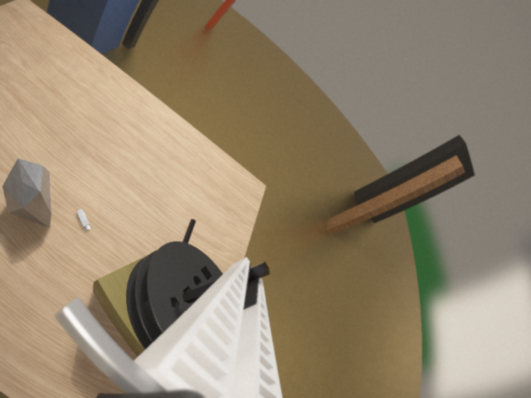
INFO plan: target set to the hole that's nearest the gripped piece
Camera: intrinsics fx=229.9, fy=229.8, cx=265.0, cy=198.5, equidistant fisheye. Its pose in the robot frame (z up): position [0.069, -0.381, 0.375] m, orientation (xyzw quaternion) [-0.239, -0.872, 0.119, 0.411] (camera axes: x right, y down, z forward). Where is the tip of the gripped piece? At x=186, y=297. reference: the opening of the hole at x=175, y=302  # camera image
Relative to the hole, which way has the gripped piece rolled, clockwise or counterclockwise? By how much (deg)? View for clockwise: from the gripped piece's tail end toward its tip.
Unclear from this view: somewhere between 8° clockwise and 24° counterclockwise. I'd look again from closer, or from another side.
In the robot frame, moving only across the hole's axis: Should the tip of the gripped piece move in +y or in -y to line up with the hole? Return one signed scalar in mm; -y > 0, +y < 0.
-1.1
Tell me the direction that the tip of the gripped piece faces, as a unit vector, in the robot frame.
[0.50, -0.08, -0.86]
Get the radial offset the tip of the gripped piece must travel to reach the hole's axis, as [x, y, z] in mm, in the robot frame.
[-3.3, 1.1, -1.9]
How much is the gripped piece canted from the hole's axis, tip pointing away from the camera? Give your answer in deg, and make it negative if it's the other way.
-1
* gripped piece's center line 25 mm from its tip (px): x=209, y=289
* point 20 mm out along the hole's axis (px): x=190, y=295
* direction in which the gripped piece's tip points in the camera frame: [-0.88, 0.44, 0.16]
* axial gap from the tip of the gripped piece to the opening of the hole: 17.4 mm
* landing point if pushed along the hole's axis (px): x=172, y=303
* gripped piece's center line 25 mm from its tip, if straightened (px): x=207, y=287
